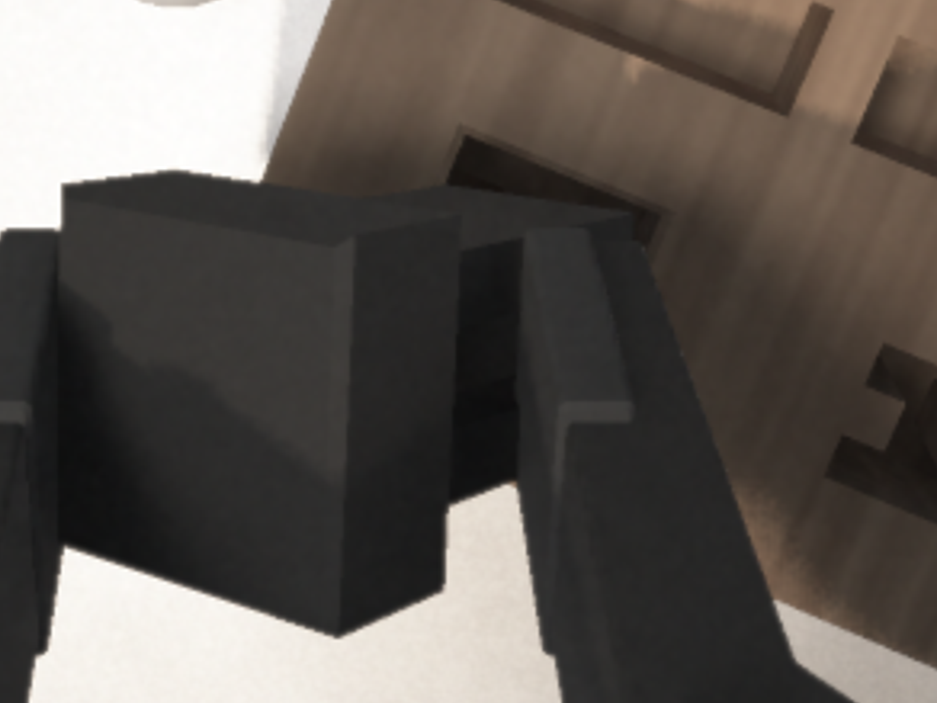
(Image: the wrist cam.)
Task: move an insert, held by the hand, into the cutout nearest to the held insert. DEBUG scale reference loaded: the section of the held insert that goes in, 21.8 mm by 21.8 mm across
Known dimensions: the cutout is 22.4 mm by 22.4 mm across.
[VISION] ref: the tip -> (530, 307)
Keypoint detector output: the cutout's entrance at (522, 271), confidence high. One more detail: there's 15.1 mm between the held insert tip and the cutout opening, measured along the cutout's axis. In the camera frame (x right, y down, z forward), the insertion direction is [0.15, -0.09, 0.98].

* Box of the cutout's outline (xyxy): [395, 137, 653, 404]
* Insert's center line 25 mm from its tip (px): (381, 348)
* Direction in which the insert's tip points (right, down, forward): [0.62, -0.03, 0.78]
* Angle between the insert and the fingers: 44°
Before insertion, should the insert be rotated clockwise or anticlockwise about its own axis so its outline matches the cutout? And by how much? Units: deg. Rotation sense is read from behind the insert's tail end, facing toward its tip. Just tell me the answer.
20° clockwise
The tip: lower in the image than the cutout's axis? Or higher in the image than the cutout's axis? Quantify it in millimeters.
0.2 mm lower
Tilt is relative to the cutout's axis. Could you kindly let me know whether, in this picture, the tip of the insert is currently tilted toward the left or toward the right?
The tip is tilted toward the right.
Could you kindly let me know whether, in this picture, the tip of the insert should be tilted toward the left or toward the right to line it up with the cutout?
The tip should be tilted toward the left.
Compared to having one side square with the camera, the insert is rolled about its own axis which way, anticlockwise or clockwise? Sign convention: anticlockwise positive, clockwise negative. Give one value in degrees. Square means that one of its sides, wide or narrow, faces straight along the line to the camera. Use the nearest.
-22
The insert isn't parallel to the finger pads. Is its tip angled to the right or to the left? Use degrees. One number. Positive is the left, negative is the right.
-39
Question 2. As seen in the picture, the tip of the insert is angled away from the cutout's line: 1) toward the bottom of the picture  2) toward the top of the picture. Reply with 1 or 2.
1
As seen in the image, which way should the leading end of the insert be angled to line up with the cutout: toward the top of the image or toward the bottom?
top
